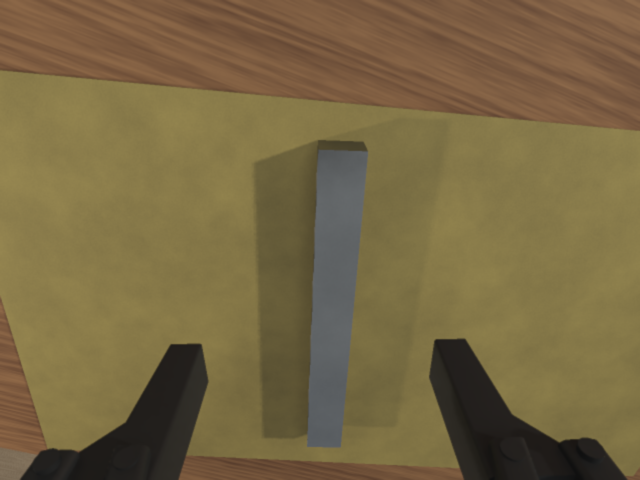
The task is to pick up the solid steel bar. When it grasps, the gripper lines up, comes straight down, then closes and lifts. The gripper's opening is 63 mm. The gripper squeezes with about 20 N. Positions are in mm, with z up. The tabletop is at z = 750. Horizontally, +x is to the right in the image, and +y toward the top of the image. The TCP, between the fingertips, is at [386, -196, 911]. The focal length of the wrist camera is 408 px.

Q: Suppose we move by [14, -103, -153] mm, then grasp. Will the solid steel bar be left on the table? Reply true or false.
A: false

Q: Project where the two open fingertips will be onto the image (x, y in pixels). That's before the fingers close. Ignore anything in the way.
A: [292, 318] and [379, 317]

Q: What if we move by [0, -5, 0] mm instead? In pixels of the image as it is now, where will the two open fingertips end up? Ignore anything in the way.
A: [207, 376] and [429, 372]

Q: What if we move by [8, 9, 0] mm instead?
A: [232, 338] and [466, 334]

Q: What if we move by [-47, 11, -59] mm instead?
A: [116, 235] and [276, 232]
